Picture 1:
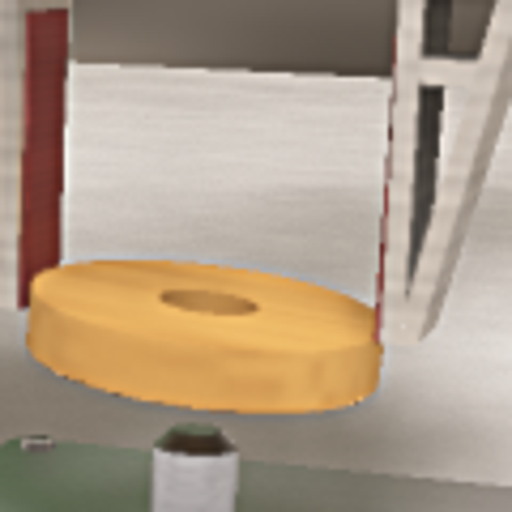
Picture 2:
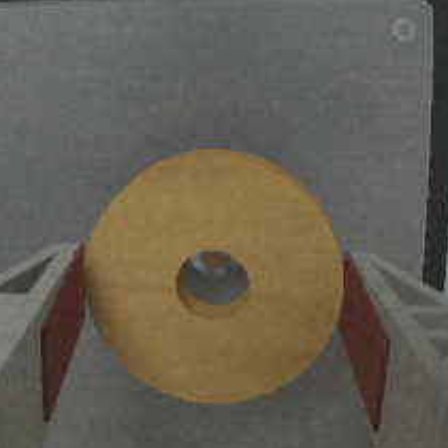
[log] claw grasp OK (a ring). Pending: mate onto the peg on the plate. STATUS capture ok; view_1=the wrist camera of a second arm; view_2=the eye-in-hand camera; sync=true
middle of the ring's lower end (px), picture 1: [201, 361]
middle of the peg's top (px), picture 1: [196, 429]
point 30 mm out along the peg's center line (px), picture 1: [210, 139]
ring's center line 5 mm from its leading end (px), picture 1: [207, 314]
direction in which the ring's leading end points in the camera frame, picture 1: [-0.10, 0.94, 0.33]
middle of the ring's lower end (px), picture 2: [216, 272]
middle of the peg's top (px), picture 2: [215, 252]
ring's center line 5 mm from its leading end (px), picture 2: [213, 282]
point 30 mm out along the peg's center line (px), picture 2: [217, 331]
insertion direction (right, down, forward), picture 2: [0.05, -0.22, 0.97]
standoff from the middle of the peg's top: 7.1 mm
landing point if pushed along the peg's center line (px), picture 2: [215, 256]
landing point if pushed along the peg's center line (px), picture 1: [197, 427]
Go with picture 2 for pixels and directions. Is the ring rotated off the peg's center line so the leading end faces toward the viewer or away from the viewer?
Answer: away
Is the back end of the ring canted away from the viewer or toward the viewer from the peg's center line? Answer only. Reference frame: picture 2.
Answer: toward
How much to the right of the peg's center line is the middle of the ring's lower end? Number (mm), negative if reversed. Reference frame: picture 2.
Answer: 0.0
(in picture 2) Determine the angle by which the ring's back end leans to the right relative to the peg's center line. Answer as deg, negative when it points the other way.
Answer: -5
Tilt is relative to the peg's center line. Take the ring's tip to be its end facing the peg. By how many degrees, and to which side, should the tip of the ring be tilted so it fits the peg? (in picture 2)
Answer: 5° to the left
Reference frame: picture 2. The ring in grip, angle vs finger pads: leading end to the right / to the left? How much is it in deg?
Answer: 5 degrees right
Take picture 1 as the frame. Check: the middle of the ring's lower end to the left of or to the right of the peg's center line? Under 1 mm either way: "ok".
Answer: ok
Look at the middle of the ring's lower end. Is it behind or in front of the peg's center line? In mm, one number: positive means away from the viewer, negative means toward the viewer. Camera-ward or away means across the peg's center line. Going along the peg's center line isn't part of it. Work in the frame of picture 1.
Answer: 0.6
